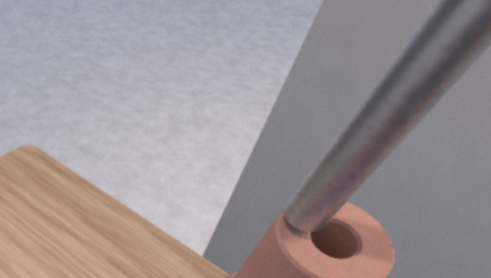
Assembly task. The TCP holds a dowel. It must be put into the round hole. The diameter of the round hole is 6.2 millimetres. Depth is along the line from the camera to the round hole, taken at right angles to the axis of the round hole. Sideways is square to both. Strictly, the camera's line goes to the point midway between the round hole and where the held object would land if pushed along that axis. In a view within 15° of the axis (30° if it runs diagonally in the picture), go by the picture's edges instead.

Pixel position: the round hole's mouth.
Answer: (335, 238)
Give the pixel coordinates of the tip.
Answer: (302, 217)
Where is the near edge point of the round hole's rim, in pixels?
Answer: (324, 251)
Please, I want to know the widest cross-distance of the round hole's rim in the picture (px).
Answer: 51 px
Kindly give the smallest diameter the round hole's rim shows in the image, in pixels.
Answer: 33 px
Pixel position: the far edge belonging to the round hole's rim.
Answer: (346, 225)
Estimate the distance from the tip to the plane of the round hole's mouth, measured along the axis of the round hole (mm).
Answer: 0.8 mm
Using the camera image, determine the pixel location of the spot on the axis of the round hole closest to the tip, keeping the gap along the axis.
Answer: (339, 234)
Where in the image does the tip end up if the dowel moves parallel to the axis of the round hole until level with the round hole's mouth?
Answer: (299, 221)
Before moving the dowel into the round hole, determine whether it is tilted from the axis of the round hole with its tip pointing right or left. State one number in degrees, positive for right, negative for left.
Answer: -1
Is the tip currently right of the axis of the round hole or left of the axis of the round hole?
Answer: Left
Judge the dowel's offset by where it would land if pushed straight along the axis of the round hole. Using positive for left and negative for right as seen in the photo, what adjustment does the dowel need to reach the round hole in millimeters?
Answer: -4.8 mm
